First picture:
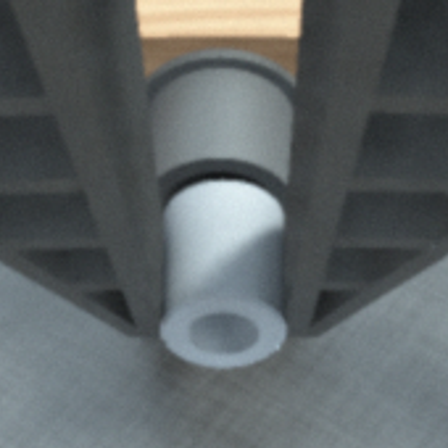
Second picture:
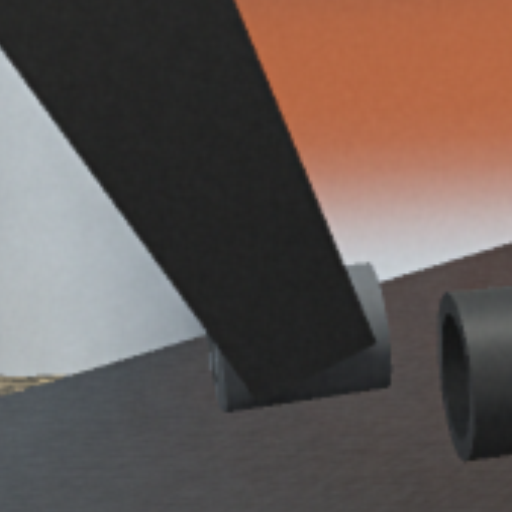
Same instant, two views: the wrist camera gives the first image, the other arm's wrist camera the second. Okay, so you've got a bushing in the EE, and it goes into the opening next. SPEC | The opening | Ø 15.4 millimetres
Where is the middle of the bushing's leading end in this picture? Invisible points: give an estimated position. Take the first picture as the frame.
[223, 220]
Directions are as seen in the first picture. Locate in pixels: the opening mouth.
[219, 211]
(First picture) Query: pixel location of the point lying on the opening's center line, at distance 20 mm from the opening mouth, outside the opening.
[217, 328]
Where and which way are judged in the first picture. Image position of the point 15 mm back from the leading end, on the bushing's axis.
[223, 315]
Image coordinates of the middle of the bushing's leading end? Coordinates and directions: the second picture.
[378, 325]
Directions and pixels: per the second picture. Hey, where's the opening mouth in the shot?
[455, 376]
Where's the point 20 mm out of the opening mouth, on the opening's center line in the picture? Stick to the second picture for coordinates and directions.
[274, 397]
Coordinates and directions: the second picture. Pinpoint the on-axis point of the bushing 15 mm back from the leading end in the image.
[238, 344]
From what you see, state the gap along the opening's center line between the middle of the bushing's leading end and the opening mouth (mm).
8.3 mm
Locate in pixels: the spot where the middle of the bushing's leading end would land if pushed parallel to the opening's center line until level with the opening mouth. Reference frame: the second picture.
[451, 318]
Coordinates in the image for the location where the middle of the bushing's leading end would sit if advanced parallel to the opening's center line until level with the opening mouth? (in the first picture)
[224, 173]
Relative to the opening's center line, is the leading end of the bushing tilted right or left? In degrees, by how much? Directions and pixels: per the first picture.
0°
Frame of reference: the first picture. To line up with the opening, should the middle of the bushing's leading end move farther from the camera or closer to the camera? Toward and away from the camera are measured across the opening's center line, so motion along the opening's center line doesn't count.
farther
